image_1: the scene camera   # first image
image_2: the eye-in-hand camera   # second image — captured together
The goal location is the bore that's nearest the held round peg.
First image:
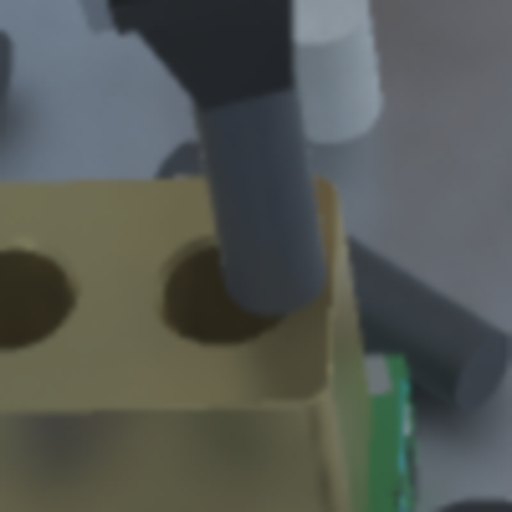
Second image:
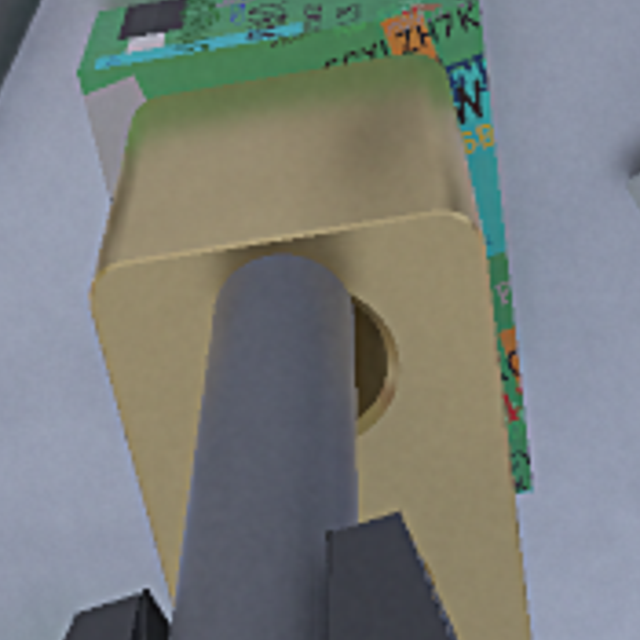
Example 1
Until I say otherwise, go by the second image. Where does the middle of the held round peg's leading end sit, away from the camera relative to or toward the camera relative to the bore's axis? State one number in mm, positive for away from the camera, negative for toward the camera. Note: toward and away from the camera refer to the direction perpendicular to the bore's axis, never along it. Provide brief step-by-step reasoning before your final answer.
The second image: tip at (283, 318), bore at (303, 370)
The first image: tip at (275, 275), bore at (224, 288)
Let g be the gap along the axis, d the offset away from the second image's camera, and s the offset to the right in the second image
s ≈ -2.6 mm
In the second image it looks -6.4 mm out along the axis: 0.49 g + 0.87 d + 0.01 s = -6.4
In the first image it looks 8.8 mm across the axis (right is positive): -0.93 d - 0.38 s = 8.8
Solving: g = 1.9 mm, d = -8.4 mm
So: -8.4
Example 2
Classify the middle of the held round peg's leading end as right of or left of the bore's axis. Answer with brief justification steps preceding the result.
Tip at (283, 318), bore at (303, 370)
Gap along the axis ≈ 2.1 mm
Pushed straight in, it lands at (283, 310)
Its miss has a component of 20.5 px left
Scale that way ≈ 7.94 px/mm
Offset = 20.5 / 7.94 = 2.6 mm
So: left
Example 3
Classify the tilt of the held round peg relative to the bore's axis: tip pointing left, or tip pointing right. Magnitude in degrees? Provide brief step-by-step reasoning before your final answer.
Tip at (283, 318)
50 mm back along its center line: (270, 558)
If it were straight, that would be at (278, 559)
The difference has a component of 8.3 px left
At about 10.28 px/mm, that's 8.3 / 10.28 = 0.8 mm
Its rear end leans asin(0.8 / 50) = 1° that way, so its tip points right
So: right, 1°
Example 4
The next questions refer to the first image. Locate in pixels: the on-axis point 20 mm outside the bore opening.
(209, 211)
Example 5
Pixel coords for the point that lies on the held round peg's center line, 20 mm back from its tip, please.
(261, 195)
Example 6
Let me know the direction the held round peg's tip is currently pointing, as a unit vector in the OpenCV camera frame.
[0.03, 0.48, 0.88]
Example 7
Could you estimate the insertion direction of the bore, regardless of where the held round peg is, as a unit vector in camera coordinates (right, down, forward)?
[0.03, 0.47, 0.88]
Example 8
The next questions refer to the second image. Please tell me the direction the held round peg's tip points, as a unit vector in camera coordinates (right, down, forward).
[0.03, -0.56, 0.83]
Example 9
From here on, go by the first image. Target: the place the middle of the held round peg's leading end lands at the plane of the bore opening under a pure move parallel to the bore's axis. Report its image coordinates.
(277, 283)
